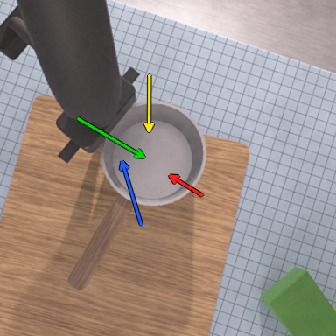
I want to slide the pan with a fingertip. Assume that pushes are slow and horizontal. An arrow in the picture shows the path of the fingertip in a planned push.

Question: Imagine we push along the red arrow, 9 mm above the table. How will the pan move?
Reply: It slides along with almost no turn.
